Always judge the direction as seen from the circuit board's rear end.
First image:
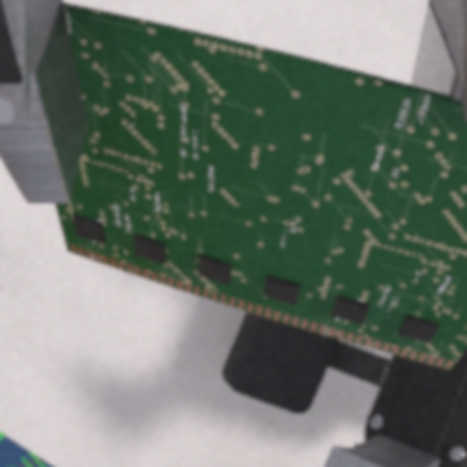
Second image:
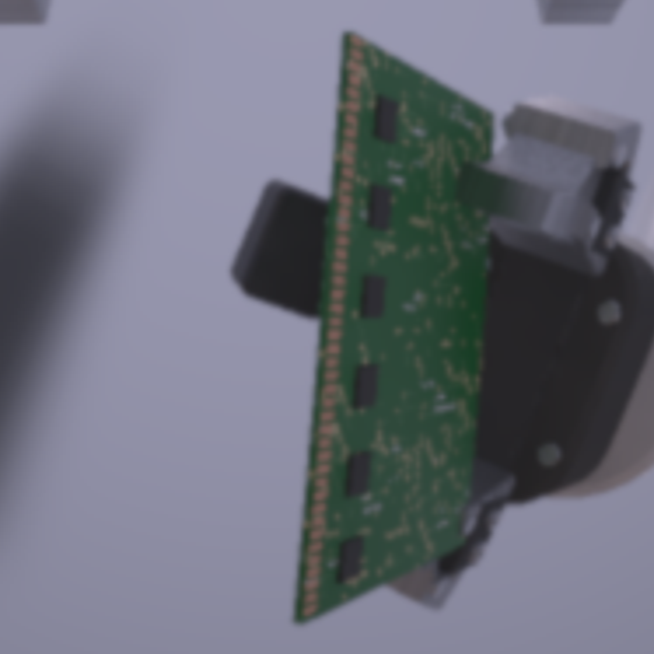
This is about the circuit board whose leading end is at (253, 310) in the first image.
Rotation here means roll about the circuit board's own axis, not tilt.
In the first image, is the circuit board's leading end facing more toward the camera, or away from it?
away
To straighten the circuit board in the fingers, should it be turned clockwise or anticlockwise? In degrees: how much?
anticlockwise, 18.4°
